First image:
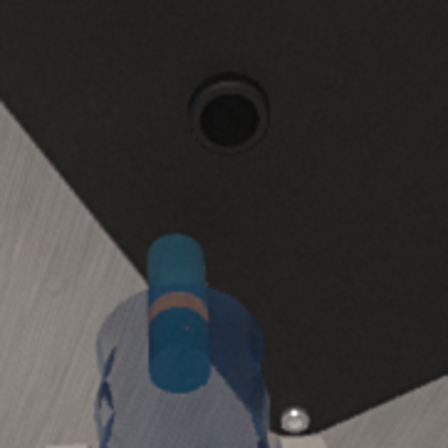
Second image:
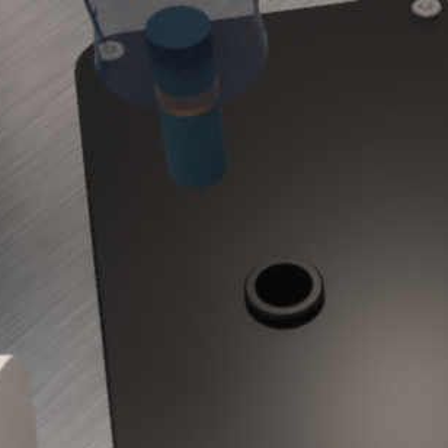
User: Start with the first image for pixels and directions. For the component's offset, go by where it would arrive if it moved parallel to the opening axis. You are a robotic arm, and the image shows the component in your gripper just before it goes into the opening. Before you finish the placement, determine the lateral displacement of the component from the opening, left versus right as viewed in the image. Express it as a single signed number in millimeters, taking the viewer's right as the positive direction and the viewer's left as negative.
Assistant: -7 mm

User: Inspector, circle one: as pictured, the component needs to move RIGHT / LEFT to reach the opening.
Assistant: Right

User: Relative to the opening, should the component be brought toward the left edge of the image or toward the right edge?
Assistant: It should be brought toward the right edge.

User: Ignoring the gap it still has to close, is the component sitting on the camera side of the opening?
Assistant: No

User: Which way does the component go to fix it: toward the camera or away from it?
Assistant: Toward the camera, 4 mm.

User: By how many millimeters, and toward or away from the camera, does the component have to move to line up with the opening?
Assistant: 4 mm toward the camera.
